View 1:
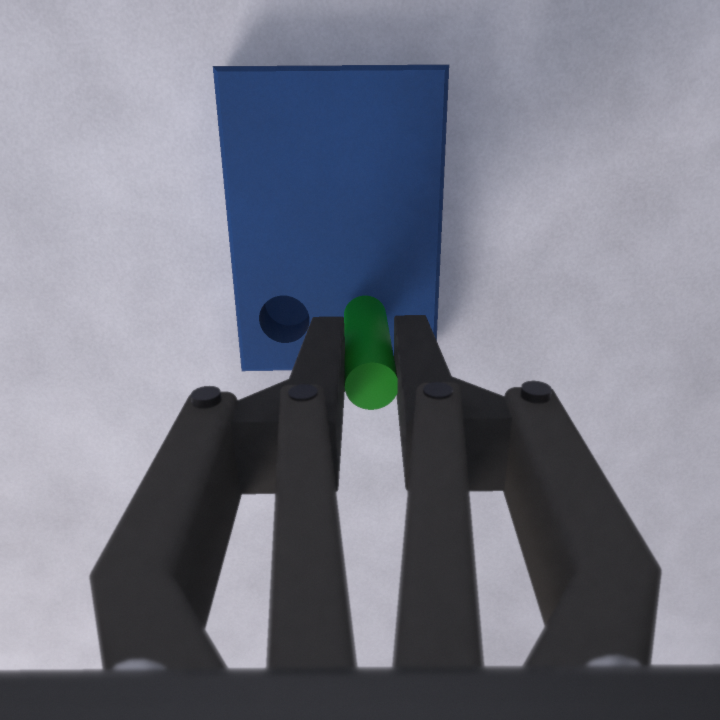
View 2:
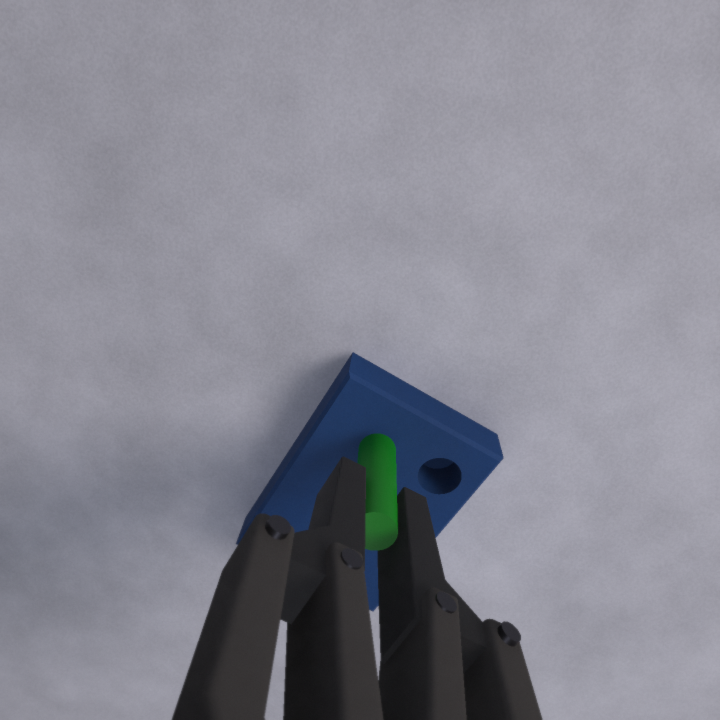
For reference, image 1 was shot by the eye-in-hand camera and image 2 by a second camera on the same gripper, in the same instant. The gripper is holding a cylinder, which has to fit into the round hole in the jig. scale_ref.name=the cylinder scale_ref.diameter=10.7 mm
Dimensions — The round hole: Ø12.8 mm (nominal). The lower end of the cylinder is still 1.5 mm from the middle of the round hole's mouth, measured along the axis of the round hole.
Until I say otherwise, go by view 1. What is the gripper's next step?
Tilt the cylinder's tail end 3° to the near side, pivoting on its tip. Move the cylinder 20.1 mm left and 3.6 mm to the far side. Then push it straight in.
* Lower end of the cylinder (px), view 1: (364, 315)
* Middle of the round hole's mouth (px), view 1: (284, 319)
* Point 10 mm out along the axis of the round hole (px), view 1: (280, 333)
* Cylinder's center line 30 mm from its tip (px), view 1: (370, 370)
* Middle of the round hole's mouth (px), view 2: (439, 476)
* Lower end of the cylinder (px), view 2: (377, 449)
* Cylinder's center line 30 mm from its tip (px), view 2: (375, 513)
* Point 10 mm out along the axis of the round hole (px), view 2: (441, 497)
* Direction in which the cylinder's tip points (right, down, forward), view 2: [0.04, -0.37, 0.93]
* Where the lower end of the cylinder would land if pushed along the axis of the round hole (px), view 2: (377, 446)
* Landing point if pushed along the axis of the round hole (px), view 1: (364, 313)
